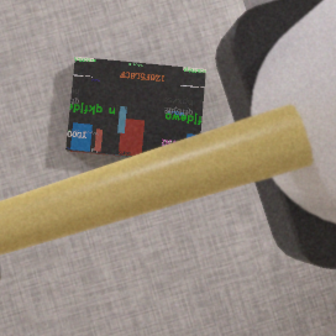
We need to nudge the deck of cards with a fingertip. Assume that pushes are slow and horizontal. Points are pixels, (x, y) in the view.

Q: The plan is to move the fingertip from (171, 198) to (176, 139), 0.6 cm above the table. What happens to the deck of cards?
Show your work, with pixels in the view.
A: In the view, it goes mostly up.
The center of mass is at (135, 110).
The push's line passes right of the center of mass.
Pushing up, right of the center of mass, turns it counterclockwise.
Answer: It slides, and turns counterclockwise by about 20° (seen from above).
